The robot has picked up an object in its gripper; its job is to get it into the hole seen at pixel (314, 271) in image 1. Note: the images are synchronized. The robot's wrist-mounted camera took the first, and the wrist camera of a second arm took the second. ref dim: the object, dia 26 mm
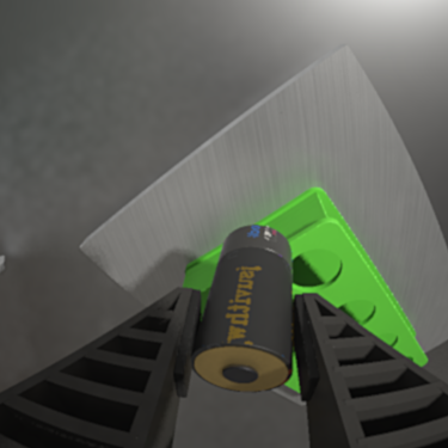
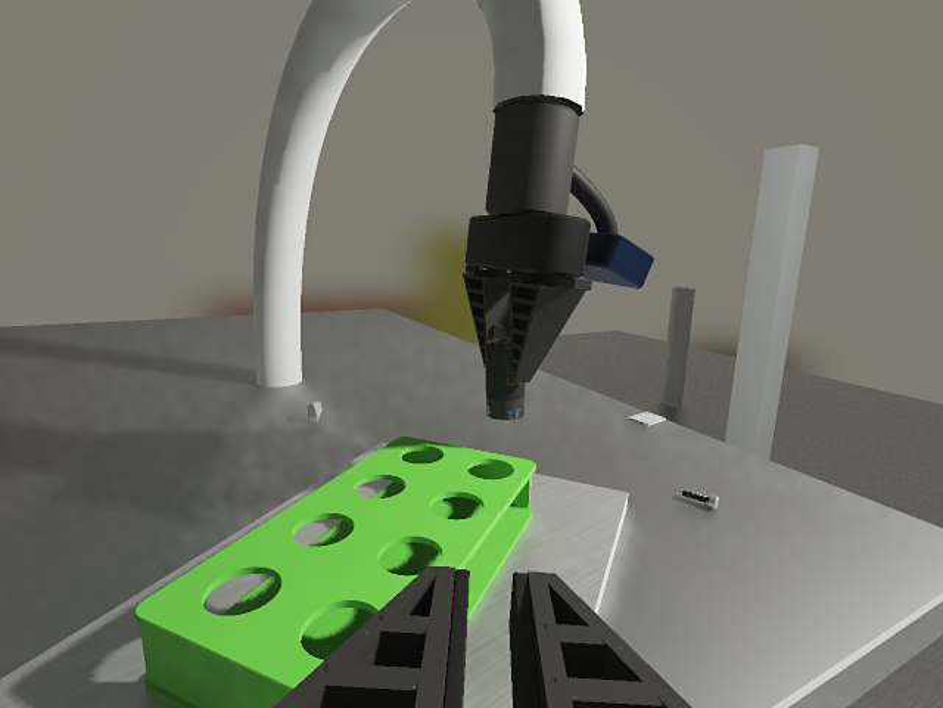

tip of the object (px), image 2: (505, 415)
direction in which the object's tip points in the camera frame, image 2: [0.02, 0.99, 0.14]

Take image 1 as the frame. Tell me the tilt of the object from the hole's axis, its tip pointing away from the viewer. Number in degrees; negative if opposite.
+2

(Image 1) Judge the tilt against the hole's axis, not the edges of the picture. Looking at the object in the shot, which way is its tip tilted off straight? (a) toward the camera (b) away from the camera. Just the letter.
b

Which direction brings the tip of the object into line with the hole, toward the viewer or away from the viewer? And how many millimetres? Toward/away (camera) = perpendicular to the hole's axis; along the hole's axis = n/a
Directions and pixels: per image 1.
33.8 mm away

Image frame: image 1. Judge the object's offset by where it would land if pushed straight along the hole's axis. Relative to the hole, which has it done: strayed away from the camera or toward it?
toward
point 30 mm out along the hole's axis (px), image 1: (325, 319)
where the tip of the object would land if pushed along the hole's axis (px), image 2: (504, 443)
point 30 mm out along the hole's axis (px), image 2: (491, 421)

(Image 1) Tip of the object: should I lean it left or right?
Left.

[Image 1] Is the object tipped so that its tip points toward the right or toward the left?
Its tip points toward the right.
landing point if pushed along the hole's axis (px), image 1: (255, 223)
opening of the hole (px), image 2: (490, 468)

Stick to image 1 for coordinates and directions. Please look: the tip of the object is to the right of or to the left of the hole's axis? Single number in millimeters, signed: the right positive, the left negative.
-22.6

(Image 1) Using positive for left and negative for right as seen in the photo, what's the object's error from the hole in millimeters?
+22.6 mm
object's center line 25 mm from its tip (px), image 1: (250, 302)
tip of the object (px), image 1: (256, 253)
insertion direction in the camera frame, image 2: [-0.02, 0.98, 0.22]

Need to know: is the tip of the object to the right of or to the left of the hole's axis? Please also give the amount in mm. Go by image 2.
8.5 mm right

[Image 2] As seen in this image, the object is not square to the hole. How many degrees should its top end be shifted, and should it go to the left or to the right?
2 degrees, to the right

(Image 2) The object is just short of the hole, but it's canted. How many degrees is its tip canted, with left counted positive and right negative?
-2°
